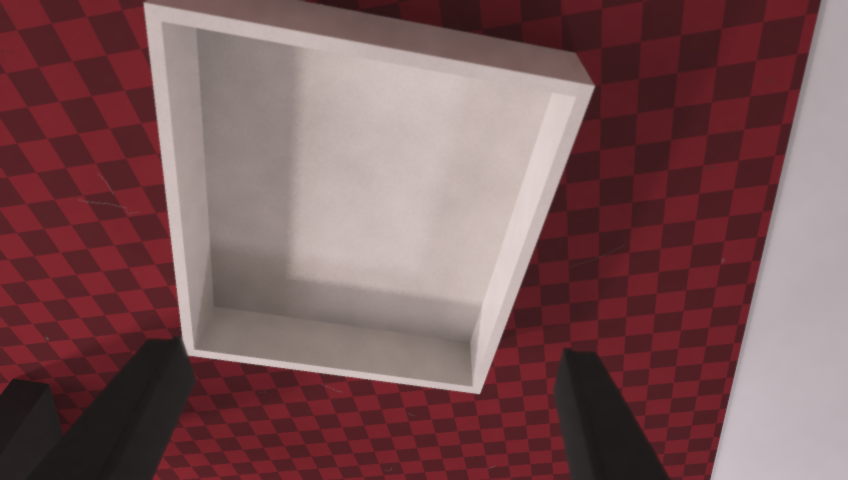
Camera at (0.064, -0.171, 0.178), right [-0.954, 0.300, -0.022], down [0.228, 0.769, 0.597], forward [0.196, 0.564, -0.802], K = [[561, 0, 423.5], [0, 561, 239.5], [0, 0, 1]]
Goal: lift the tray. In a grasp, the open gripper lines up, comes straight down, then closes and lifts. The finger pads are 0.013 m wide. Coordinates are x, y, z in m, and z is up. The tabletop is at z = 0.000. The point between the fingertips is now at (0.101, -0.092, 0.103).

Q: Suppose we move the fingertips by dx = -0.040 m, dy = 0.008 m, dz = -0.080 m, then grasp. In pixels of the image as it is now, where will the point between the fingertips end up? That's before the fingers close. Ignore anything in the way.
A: (527, 152)

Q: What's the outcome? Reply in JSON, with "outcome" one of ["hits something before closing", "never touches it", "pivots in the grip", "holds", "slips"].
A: {"outcome": "holds"}
